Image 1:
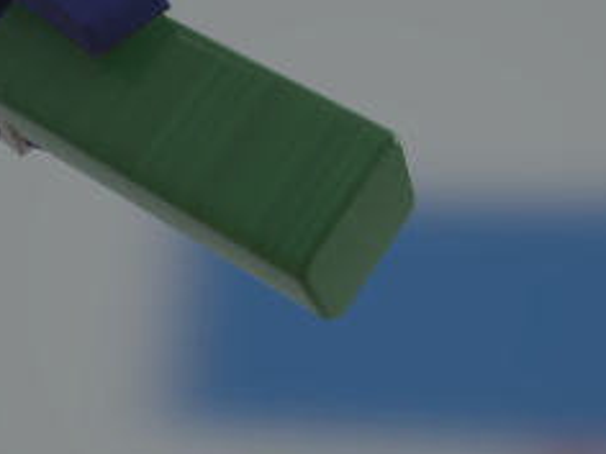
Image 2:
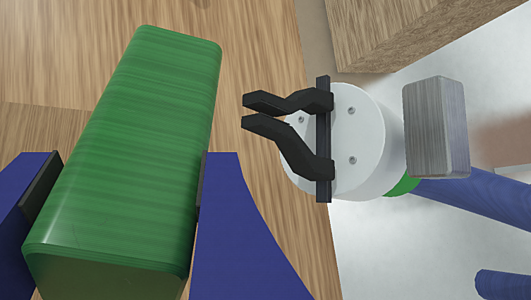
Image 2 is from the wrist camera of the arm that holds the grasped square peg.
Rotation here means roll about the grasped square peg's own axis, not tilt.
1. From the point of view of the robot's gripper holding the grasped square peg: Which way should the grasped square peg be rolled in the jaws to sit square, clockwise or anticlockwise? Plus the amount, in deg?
anticlockwise, 15 degrees
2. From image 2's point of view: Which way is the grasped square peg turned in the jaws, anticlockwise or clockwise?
clockwise
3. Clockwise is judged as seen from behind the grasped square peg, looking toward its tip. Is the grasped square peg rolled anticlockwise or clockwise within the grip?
clockwise
